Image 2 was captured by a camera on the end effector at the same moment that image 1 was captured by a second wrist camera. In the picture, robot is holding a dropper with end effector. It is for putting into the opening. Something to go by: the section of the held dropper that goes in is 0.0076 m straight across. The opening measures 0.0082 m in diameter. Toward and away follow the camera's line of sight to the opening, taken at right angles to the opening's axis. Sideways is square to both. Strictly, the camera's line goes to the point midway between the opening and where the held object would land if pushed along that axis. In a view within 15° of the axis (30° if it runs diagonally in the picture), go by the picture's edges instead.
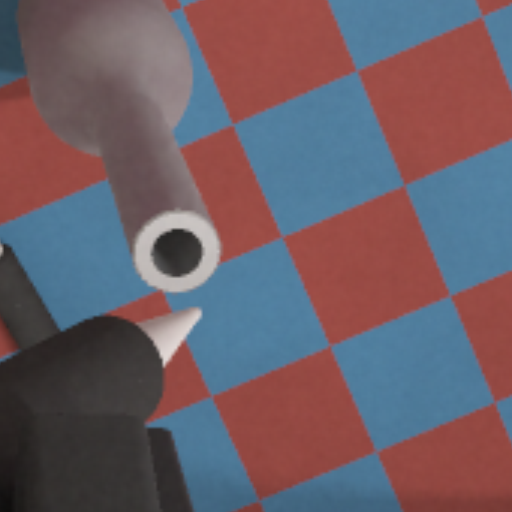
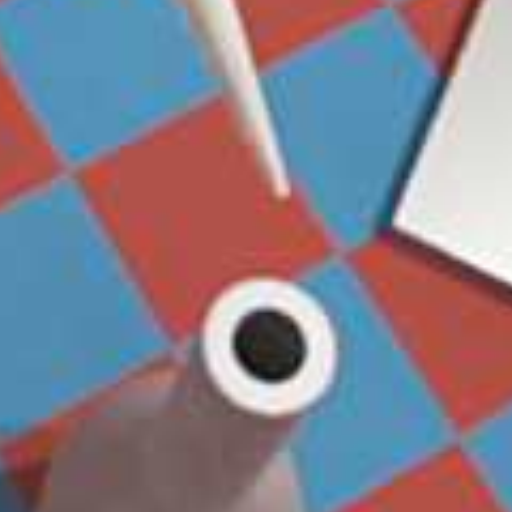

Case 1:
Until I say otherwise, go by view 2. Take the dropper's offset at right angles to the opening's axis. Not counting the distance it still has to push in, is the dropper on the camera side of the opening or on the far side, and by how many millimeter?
On the far side, 3.5 mm.

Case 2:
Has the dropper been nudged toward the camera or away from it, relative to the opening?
Away from it

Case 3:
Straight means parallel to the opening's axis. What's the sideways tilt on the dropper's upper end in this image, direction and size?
Left, 28°

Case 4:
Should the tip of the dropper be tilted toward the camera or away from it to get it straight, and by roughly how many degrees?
Away from the camera, 6°

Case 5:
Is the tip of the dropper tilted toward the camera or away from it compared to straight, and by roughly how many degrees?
Toward the camera, 6°

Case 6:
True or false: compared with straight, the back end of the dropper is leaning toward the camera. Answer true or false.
false

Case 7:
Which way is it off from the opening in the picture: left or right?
Left
